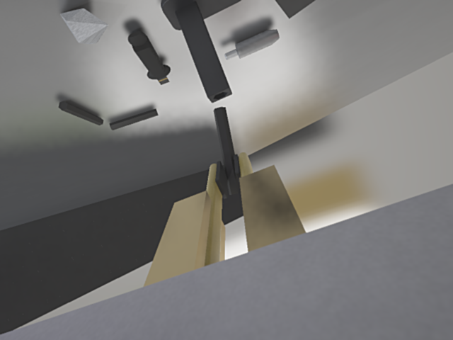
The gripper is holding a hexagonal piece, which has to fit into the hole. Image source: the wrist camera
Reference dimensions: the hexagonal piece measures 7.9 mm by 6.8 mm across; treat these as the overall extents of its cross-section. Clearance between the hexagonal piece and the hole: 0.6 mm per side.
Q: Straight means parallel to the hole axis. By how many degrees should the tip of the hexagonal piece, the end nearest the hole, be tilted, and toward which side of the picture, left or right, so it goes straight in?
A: 10° to the left
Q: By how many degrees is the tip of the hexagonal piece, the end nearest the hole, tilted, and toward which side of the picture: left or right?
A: 10° to the right
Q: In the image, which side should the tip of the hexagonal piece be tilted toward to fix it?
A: Left
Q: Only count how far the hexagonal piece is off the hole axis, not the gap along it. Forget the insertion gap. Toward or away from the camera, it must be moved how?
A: Toward the camera
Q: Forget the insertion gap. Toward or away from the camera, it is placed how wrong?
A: Too far away from the camera
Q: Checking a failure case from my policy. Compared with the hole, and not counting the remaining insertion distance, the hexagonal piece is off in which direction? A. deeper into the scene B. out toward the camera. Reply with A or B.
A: A
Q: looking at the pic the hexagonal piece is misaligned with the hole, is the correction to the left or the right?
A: to the right
